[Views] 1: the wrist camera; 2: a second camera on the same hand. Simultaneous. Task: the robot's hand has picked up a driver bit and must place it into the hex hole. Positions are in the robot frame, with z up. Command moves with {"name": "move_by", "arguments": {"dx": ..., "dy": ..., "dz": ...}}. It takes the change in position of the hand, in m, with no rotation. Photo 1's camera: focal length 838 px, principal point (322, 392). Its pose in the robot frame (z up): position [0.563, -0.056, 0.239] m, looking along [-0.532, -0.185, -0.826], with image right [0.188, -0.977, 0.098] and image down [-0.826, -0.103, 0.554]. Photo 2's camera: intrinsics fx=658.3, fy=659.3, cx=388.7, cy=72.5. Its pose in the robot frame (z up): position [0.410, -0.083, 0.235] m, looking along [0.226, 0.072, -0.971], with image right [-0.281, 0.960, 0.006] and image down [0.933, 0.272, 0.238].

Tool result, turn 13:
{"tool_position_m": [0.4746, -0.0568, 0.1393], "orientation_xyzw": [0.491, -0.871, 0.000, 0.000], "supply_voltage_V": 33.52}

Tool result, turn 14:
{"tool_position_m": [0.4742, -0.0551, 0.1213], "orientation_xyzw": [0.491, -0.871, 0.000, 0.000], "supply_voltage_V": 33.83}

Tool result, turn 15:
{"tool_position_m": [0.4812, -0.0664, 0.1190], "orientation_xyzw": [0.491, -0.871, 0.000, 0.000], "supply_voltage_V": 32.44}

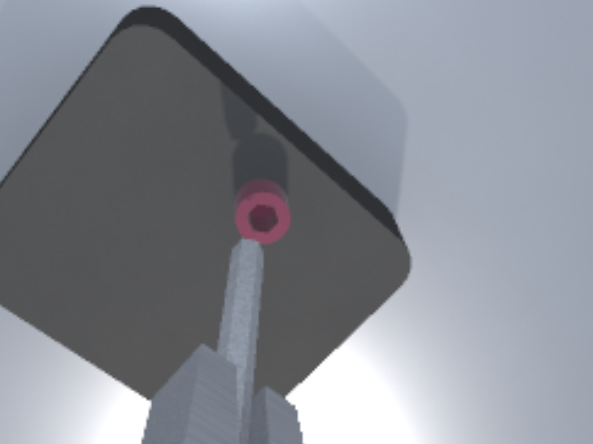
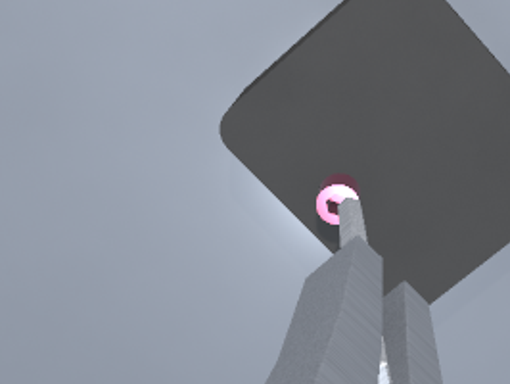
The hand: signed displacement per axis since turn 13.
[0.0066, -0.0096, -0.0203]
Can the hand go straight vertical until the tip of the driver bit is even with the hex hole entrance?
{"name": "move_by", "arguments": {"dx": 0.0000, "dy": 0.0000, "dz": -0.0090}}
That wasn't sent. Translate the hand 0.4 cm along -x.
{"name": "move_by", "arguments": {"dx": -0.0040, "dy": 0.0000, "dz": 0.0000}}
